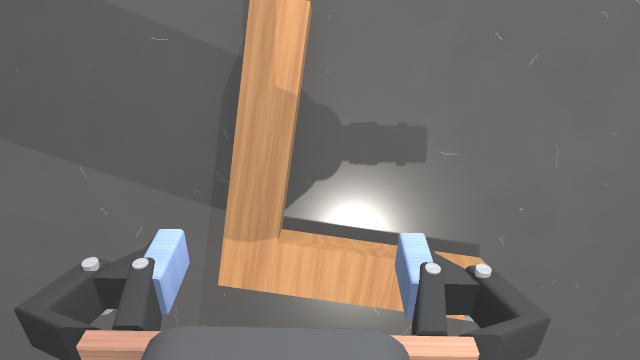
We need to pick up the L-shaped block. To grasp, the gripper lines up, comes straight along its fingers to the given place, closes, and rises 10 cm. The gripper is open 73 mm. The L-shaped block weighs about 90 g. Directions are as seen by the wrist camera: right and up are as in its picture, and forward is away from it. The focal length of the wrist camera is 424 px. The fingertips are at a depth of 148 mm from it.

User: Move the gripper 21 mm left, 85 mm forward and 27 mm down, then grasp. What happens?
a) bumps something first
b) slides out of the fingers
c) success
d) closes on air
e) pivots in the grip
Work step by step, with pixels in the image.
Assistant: Open fingertips: (198, 271) and (330, 273)
Their height above the table: 1 mm
Way in: a finger hits the L-shaped block at (347, 303).
Answer: a
